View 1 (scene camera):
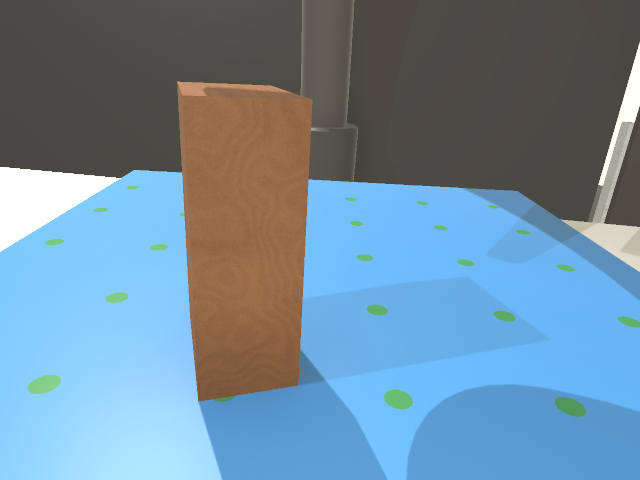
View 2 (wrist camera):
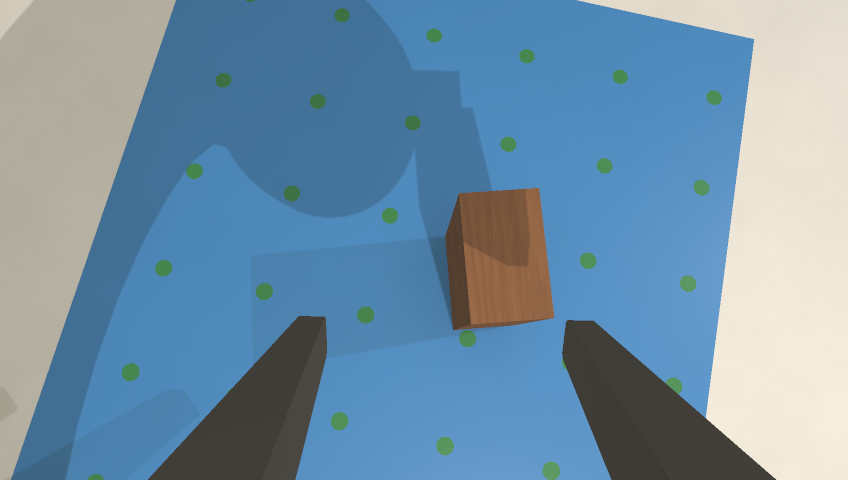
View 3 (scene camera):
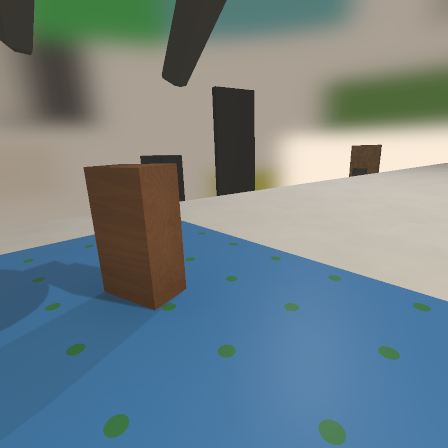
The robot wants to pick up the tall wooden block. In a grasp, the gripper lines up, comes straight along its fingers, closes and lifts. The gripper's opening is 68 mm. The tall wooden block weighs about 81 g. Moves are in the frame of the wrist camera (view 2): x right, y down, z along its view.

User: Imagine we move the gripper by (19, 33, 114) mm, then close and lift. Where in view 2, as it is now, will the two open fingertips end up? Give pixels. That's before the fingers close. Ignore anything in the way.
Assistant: (406, 363) and (544, 364)

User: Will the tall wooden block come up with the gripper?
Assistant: No.
